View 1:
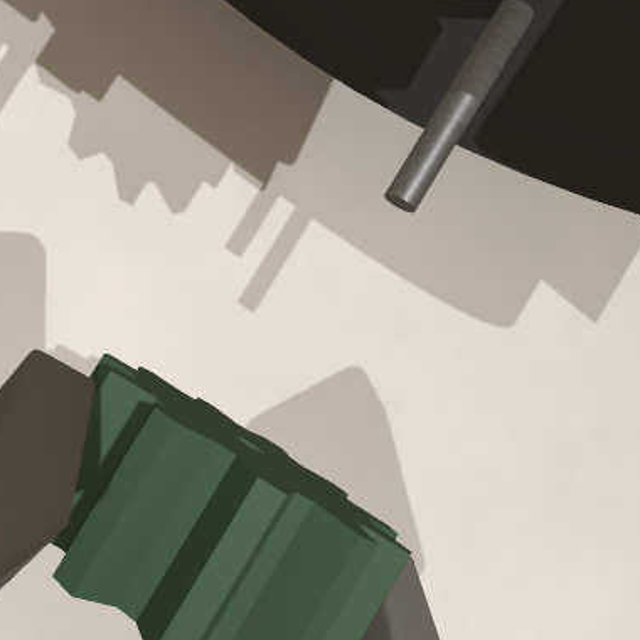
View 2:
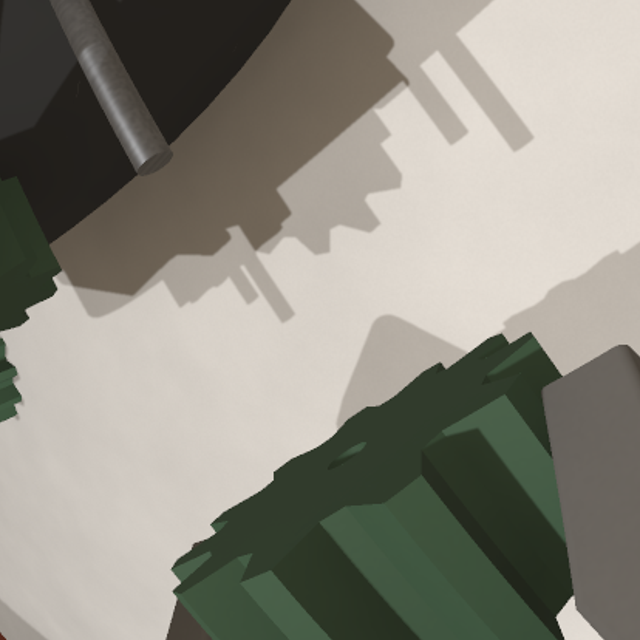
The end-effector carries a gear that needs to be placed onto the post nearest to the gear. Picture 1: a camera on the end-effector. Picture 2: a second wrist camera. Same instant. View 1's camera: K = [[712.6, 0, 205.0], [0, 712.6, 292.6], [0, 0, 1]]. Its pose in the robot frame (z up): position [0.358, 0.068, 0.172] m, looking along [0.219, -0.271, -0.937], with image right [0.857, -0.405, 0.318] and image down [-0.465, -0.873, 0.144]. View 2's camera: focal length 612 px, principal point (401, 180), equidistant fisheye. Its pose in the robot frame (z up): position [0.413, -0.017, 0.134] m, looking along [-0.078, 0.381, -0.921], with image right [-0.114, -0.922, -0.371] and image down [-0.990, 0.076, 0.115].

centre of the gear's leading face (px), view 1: (252, 446)
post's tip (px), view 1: (399, 203)
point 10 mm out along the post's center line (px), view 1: (365, 259)
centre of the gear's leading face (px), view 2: (346, 455)
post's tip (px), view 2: (155, 163)
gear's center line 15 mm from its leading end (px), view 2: (419, 548)
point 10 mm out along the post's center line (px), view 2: (194, 229)
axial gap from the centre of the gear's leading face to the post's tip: 42.6 mm
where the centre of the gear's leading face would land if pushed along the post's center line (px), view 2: (155, 163)
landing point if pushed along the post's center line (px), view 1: (399, 203)
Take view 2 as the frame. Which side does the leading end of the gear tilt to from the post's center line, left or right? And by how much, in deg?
0°
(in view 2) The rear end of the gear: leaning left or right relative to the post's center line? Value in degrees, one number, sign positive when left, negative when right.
0
